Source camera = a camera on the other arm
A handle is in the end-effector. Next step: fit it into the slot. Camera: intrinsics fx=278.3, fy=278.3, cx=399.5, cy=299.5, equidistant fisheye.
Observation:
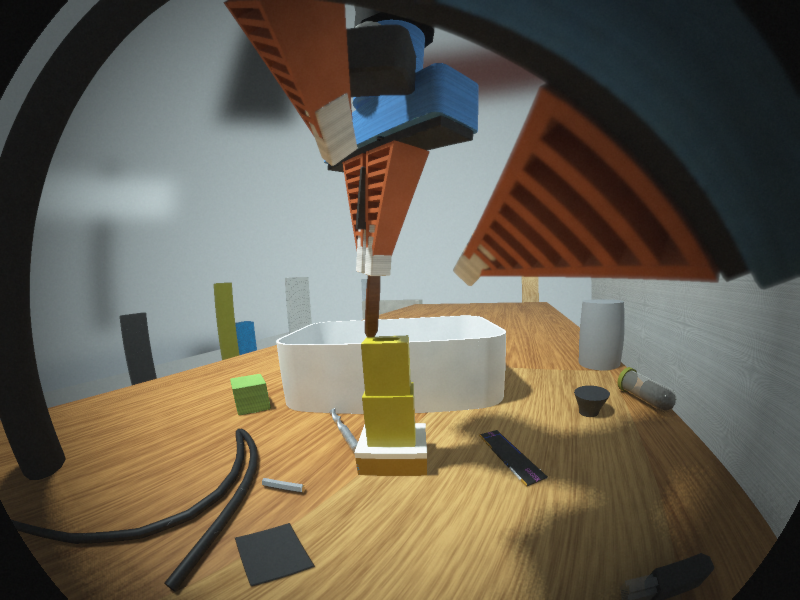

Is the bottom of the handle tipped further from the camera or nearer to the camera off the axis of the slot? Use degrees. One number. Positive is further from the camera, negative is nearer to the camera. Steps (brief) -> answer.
If it were straight, the handle would be seen about 79° from end-on
It's seen about 69° from end-on
Its upper end leans 79 - 69 = 10° nearer to the camera, so its bottom points further from the camera
Answer: 10

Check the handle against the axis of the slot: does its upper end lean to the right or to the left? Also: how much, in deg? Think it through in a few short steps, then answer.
Bottom at (370, 336)
30 mm back along its center line: (373, 294)
If it were straight, that would be at (368, 293)
The difference has a component of 4.9 px to the right
At about 1.47 px/mm, that's 4.9 / 1.47 = 3.3 mm
Its upper end leans asin(3.3 / 30) = 6° that way, so its bottom points to the left
Answer: Right, 6°

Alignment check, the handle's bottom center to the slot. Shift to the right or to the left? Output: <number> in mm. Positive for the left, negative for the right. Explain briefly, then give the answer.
Bottom at (370, 336), slot at (385, 339)
Gap along the axis ≈ 0.4 mm
Pushed straight in, it lands at (371, 337)
Its miss has a component of 14.7 px to the left
Scale that way ≈ 1.47 px/mm
Offset = 14.7 / 1.47 = 10.0 mm
Answer: -10.0
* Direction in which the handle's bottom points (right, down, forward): [-0.08, 0.97, 0.23]
